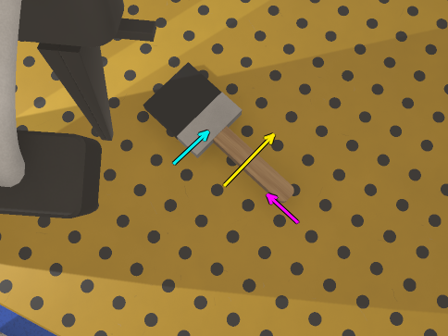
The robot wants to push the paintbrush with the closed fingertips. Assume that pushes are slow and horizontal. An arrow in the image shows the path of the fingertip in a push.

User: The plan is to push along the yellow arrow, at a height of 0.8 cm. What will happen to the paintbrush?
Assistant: It slides, and turns counterclockwise by about 30° (seen from above).
